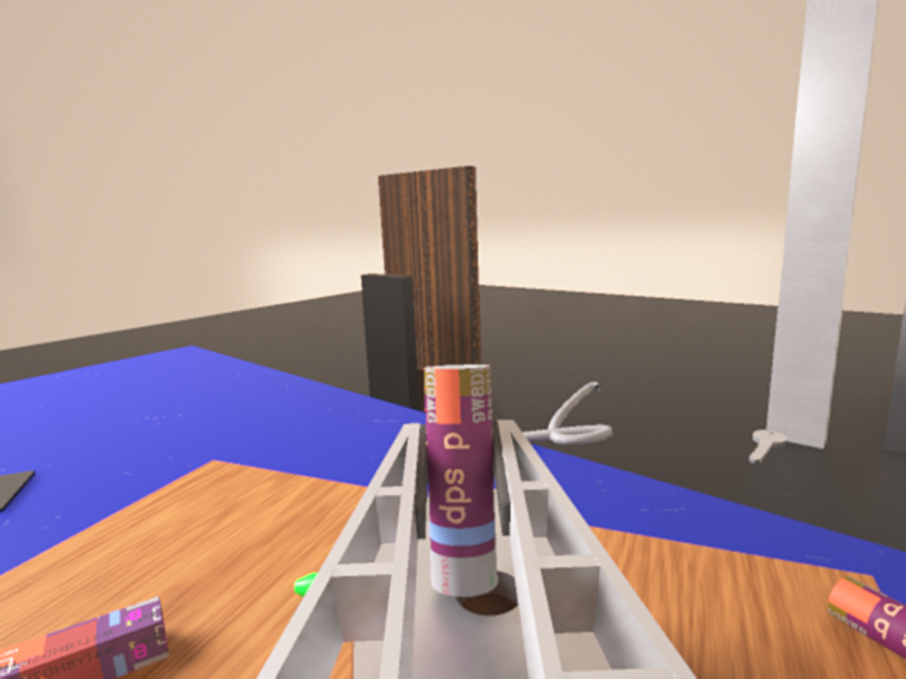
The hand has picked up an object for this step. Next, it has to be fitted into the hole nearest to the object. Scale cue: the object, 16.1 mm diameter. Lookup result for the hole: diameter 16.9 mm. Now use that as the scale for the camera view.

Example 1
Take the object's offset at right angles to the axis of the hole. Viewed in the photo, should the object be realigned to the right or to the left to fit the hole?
Right
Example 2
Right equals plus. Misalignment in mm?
-5.9 mm
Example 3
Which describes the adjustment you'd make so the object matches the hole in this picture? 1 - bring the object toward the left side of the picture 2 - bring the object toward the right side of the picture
2
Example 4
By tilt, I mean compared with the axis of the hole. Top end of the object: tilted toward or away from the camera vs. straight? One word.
away
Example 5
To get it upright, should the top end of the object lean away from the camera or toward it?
toward
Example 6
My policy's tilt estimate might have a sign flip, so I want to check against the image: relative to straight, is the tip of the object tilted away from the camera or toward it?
The tip is tilted toward the camera.
